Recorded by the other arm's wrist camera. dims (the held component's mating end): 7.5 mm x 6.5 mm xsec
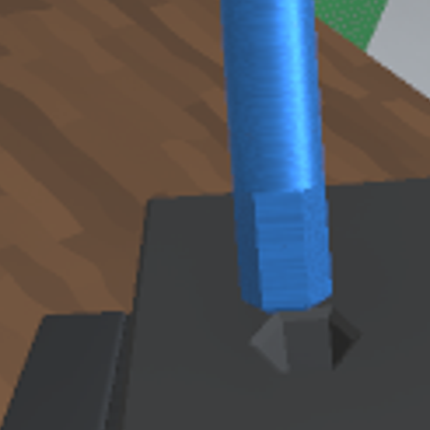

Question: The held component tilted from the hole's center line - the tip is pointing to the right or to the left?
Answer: left
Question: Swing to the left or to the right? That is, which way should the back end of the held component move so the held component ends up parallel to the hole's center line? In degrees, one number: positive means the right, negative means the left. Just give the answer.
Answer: -2
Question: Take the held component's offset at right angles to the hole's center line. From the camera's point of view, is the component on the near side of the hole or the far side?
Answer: The far side.
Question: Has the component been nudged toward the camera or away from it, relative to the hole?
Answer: Away from it
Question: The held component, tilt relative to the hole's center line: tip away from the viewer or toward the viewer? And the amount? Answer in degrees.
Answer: toward, 21°
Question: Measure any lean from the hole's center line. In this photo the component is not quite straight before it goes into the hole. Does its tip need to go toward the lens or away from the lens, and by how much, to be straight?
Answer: Away from the lens, 21°
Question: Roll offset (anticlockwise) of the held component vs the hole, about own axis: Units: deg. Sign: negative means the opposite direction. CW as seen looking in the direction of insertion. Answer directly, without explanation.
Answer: 0
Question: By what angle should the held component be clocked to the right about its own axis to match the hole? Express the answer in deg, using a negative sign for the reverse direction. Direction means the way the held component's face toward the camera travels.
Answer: 0
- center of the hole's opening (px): (305, 338)
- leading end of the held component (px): (287, 301)
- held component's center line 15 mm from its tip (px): (274, 122)
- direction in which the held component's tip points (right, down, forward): [0.05, 0.99, 0.10]
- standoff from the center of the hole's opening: 3.5 mm
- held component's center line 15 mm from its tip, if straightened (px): (269, 146)
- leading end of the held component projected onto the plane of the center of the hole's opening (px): (291, 334)
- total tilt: 21°
